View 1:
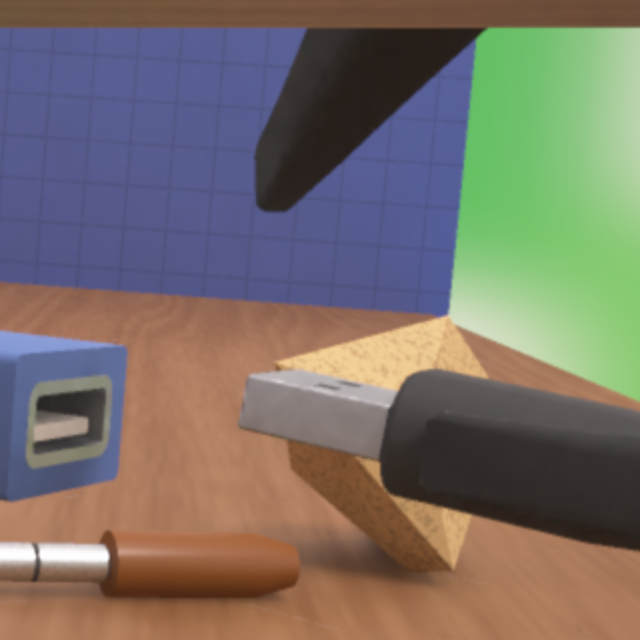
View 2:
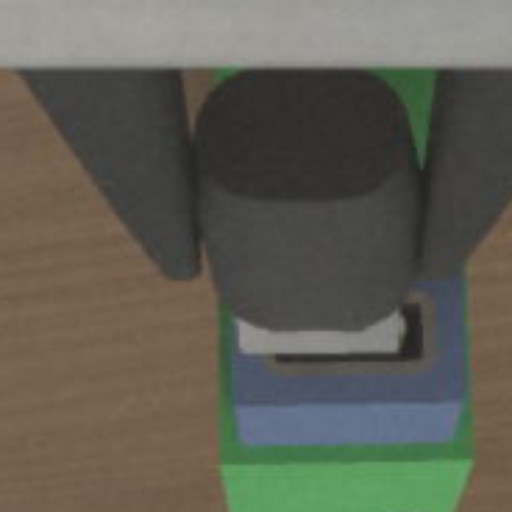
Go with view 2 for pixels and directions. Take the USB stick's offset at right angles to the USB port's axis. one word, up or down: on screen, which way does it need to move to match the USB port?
up
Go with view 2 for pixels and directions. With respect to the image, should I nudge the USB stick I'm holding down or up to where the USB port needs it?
up
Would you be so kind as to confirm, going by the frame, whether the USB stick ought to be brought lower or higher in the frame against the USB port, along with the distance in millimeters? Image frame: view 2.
Higher, 4 mm
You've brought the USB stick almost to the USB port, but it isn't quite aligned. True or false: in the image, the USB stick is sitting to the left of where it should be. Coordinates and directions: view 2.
True
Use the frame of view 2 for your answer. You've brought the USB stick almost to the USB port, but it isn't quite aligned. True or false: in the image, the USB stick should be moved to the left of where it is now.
False
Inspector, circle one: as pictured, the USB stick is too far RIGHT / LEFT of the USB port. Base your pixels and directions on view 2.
Left
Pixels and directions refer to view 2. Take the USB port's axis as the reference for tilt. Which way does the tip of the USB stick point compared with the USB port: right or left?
Right
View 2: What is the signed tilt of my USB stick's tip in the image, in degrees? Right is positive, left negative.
2°
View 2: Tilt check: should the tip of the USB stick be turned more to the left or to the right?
left
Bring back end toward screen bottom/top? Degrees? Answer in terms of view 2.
Toward screen bottom, 5°
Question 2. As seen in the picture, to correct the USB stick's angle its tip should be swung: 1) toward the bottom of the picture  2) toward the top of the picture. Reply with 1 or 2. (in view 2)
2
